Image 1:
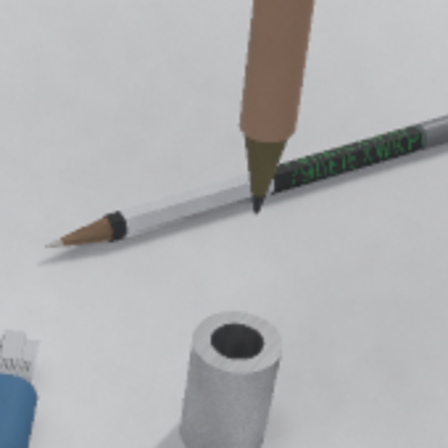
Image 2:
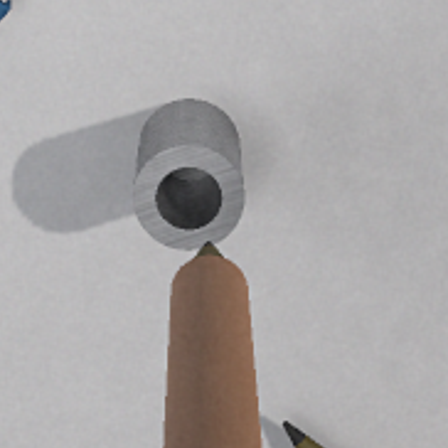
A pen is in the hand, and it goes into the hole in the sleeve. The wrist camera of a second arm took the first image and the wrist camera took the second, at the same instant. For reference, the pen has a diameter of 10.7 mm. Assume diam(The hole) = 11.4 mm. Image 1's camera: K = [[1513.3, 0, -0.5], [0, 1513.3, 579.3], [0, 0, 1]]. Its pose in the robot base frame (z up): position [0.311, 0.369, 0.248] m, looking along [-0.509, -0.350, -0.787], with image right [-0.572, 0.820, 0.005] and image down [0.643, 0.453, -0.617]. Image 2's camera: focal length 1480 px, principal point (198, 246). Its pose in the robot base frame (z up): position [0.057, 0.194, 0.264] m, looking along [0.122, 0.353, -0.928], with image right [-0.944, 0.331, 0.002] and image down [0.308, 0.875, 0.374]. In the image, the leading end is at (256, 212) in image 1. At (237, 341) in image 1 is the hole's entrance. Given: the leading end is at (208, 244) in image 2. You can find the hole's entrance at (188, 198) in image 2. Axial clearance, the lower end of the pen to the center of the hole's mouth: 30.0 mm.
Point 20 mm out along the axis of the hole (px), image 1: (250, 267)
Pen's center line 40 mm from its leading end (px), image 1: (280, 26)
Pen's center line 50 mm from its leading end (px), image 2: (211, 384)
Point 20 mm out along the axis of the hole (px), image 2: (188, 242)
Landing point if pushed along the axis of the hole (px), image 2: (207, 178)
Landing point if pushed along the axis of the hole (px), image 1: (237, 326)
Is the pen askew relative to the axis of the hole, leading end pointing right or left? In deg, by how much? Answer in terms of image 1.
Right, 2°
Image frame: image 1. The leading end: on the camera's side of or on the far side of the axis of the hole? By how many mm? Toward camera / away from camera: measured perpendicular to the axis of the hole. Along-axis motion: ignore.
Far side, 5 mm
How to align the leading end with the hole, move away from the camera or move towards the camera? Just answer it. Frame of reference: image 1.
Towards
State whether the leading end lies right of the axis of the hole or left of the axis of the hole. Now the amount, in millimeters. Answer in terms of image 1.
Left, 1 mm
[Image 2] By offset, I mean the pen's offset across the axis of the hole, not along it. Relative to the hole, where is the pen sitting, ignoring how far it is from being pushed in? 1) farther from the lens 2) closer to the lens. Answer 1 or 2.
2
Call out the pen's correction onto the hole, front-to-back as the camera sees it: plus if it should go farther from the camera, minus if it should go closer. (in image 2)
+4 mm
